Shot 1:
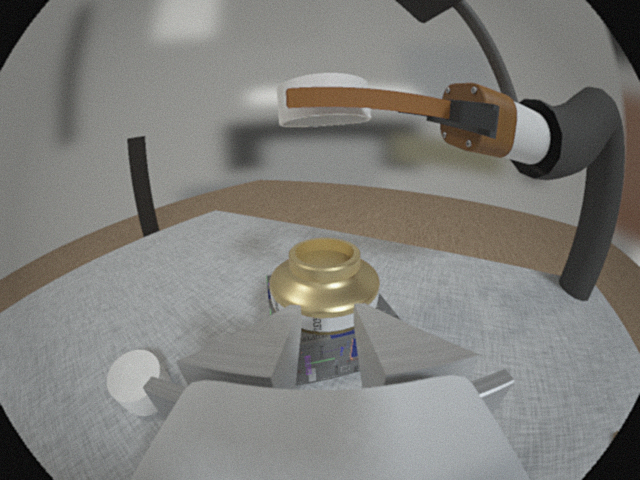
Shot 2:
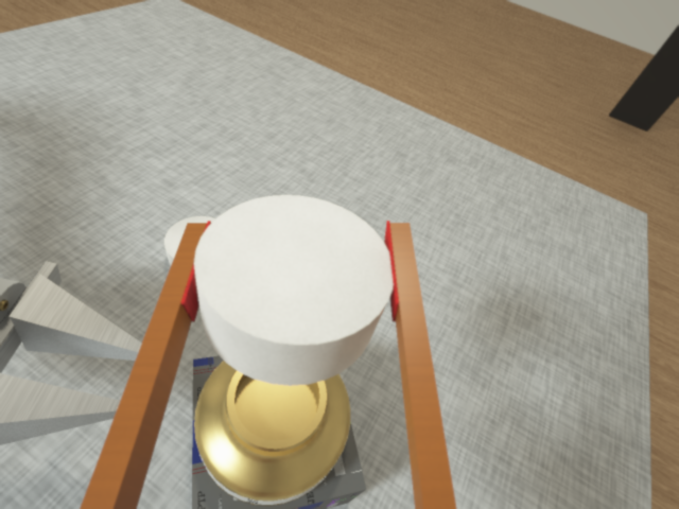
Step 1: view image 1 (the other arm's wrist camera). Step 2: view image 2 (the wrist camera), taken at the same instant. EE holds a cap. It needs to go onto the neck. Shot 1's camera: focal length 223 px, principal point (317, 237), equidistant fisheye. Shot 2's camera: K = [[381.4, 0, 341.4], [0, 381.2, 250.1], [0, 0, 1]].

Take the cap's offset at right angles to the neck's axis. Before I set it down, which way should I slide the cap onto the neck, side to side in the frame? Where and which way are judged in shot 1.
Left

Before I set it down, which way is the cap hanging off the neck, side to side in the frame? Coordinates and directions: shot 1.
Right

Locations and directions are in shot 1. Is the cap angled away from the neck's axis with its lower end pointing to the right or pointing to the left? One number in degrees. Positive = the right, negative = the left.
+3

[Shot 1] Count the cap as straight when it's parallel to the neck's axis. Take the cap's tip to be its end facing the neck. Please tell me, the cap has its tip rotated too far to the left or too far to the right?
Too far to the right.
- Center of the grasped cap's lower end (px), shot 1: (325, 121)
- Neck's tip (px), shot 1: (324, 250)
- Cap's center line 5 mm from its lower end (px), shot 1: (324, 113)
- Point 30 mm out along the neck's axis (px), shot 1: (324, 211)
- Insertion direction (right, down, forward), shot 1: [0.02, 0.92, 0.38]
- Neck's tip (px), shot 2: (278, 394)
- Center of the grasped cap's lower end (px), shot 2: (291, 303)
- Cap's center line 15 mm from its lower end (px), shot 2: (296, 275)
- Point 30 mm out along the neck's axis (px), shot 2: (281, 371)
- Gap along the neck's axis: 90 mm
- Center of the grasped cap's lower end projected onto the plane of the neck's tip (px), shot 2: (277, 397)
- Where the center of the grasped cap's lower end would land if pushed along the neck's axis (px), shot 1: (326, 251)
